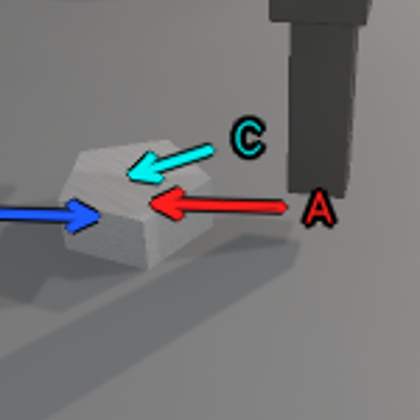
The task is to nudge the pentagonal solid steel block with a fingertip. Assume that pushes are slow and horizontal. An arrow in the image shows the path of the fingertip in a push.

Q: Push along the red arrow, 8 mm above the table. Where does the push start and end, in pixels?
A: From [281, 207] to [156, 203]

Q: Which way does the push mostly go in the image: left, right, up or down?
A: left

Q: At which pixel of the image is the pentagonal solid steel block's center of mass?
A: [134, 200]

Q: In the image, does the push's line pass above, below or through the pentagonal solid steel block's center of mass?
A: Through it

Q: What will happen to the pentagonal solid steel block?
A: It slides along with almost no turn.
